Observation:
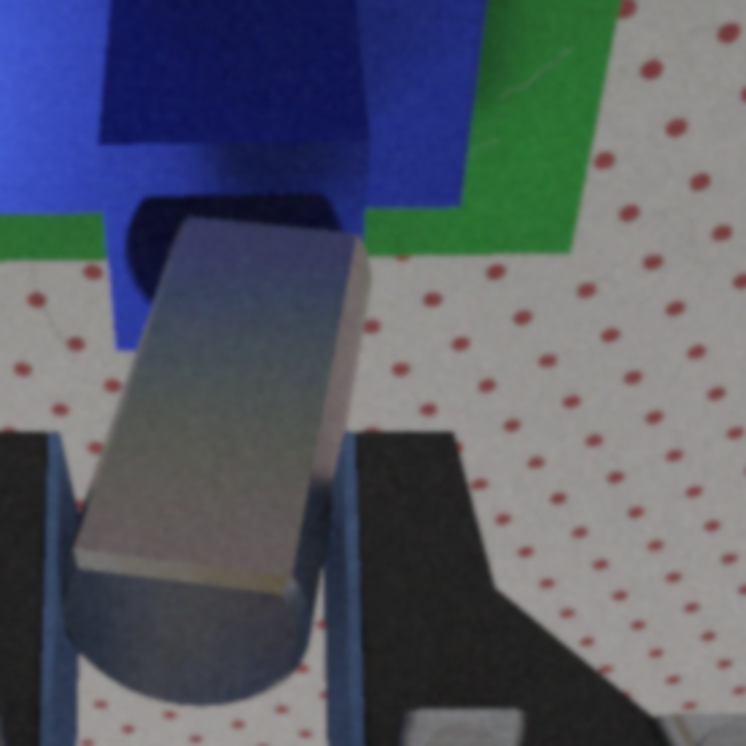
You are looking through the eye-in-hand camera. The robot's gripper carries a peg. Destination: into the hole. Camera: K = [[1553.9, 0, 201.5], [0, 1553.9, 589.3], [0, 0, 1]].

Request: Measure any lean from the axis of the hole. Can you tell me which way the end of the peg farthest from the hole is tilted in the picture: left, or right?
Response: Left
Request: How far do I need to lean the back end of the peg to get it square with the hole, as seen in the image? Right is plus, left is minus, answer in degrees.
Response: 9°
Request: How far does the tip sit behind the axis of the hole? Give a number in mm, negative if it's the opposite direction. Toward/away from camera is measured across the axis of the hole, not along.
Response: -4.6
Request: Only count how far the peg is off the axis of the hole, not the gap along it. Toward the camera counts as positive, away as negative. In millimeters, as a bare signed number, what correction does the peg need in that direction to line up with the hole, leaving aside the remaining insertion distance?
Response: -4.6
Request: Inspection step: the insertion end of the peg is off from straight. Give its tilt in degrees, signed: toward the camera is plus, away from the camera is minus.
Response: -7°
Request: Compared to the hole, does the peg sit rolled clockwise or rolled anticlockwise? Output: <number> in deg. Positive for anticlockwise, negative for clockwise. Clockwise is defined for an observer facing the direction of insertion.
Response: -1
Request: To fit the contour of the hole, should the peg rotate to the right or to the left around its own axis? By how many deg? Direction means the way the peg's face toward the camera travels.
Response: 1° left
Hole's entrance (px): (234, 252)
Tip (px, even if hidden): (271, 271)
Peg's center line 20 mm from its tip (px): (231, 425)
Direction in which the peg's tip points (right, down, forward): [0.17, -0.68, 0.71]
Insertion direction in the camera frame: [0.01, -0.77, 0.64]
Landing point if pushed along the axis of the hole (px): (269, 207)
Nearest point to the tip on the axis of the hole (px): (235, 316)
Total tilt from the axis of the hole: 11°
